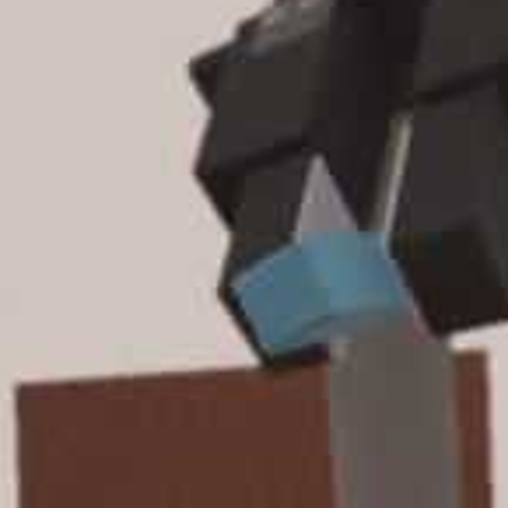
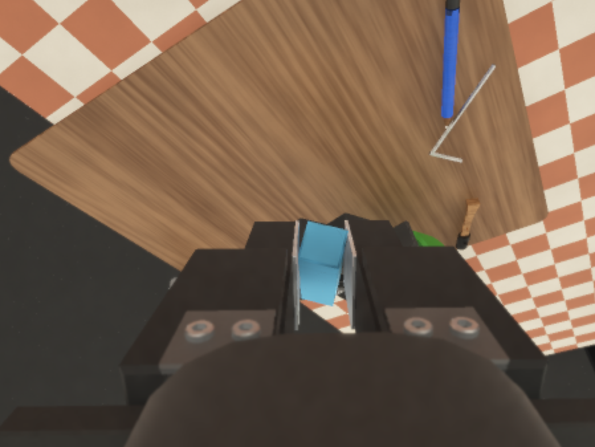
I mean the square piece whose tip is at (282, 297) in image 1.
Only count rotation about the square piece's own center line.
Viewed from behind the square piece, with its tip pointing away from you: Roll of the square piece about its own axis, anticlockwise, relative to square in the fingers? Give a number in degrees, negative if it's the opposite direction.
-15
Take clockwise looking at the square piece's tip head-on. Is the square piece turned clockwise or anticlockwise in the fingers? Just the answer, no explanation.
Anticlockwise
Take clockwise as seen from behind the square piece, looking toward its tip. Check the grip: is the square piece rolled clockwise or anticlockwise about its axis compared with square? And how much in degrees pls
Clockwise, 15°
